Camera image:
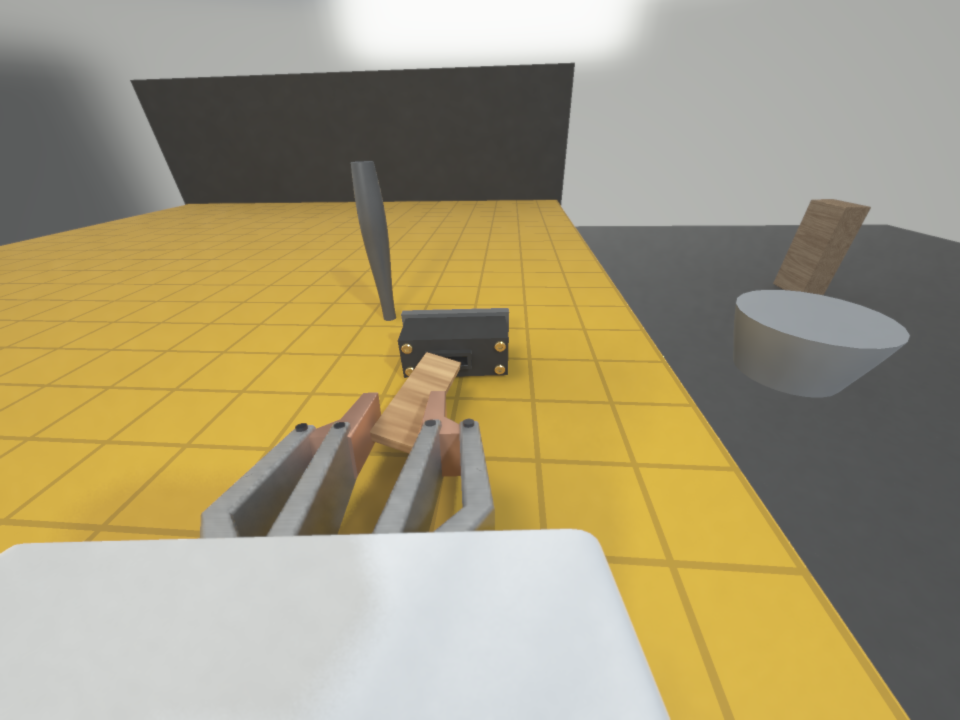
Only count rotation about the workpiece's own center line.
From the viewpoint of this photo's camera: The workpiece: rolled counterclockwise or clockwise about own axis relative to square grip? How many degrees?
Clockwise, 12.4 degrees
